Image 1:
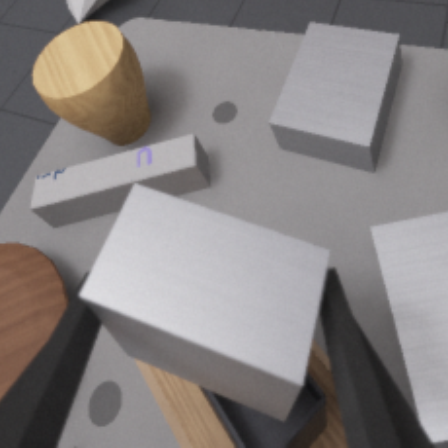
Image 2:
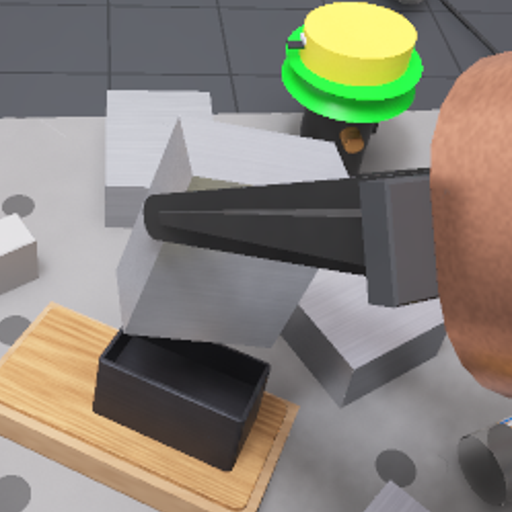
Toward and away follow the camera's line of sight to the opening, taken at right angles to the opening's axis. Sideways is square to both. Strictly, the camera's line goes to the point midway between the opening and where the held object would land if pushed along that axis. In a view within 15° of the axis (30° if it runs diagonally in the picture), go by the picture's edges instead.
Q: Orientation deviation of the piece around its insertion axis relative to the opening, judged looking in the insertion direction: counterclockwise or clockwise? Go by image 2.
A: counterclockwise

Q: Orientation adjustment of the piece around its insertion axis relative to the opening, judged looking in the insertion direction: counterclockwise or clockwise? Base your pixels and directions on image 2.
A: clockwise

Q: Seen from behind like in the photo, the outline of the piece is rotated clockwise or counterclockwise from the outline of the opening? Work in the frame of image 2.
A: counterclockwise

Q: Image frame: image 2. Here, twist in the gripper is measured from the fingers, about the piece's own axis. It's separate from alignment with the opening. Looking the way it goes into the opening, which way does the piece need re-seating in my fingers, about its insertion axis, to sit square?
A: Counterclockwise

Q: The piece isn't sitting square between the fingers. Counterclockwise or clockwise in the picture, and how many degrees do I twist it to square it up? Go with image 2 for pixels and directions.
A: Counterclockwise, 19°

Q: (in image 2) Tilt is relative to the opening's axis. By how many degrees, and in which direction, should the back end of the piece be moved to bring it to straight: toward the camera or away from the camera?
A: 4°, away from the camera

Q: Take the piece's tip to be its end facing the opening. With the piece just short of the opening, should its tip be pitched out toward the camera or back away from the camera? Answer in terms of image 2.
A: Out toward the camera

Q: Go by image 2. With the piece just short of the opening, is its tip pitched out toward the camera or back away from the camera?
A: Back away from the camera

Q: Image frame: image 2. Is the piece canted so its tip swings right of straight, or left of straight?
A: Left

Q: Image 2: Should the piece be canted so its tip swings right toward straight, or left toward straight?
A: Right

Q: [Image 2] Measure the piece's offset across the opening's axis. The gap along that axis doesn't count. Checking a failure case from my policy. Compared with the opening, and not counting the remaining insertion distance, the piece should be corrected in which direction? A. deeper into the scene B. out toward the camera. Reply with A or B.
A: A

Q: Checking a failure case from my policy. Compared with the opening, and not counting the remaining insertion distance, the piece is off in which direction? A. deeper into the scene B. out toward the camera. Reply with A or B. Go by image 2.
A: B

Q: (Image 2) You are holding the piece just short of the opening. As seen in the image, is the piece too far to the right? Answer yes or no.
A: No

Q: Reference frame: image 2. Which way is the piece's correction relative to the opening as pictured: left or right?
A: Right

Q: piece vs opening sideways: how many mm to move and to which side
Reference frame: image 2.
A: 1.2 mm, right
